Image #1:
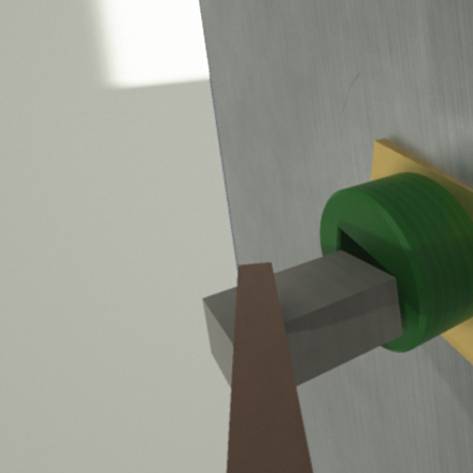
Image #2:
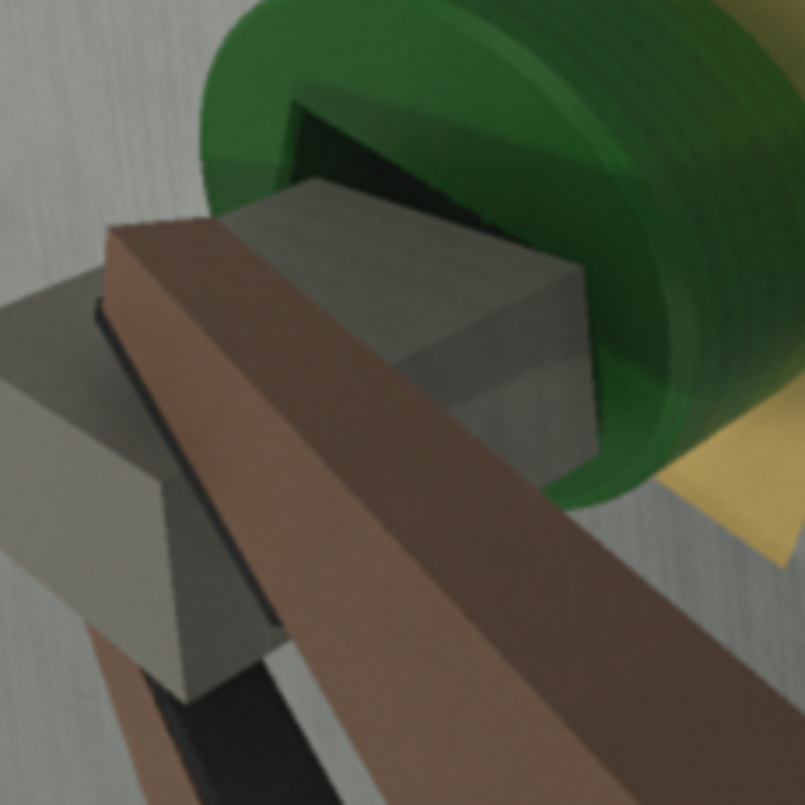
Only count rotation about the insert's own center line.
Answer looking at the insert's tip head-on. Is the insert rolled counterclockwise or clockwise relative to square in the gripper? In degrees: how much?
clockwise, 13 degrees
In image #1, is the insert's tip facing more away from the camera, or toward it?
away
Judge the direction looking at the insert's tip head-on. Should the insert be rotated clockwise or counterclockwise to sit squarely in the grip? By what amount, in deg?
counterclockwise, 13 degrees
